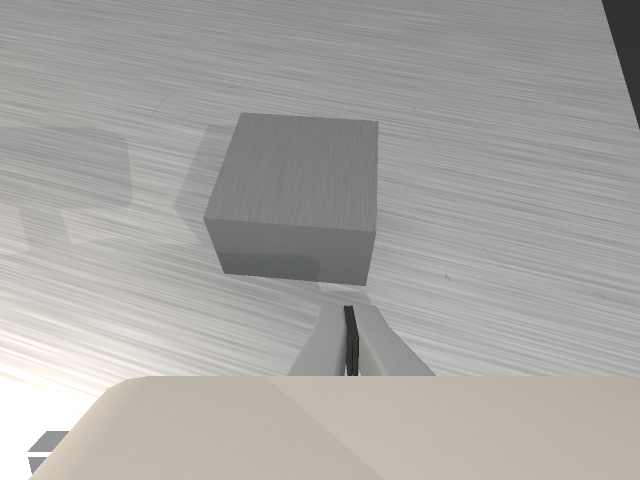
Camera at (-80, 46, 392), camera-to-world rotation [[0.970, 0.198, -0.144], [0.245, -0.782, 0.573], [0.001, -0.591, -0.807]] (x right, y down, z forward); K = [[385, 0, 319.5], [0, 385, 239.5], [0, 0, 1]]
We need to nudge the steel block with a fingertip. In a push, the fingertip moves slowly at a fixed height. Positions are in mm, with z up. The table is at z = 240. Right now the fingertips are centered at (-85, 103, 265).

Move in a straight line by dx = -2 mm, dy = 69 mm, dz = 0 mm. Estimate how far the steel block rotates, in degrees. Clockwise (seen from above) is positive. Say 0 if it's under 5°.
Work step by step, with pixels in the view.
The push goes from (347, 323) to (374, 185).
In the view, it goes mostly up.
The center of mass is at (301, 196). Projected to the push's height, it's at (301, 189).
The push's line passes right of the center of mass.
Pushing up, right of the center of mass, turns it counterclockwise.
Answer: -41

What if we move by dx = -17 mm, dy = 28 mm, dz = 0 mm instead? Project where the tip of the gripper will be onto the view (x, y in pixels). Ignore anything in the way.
(319, 249)
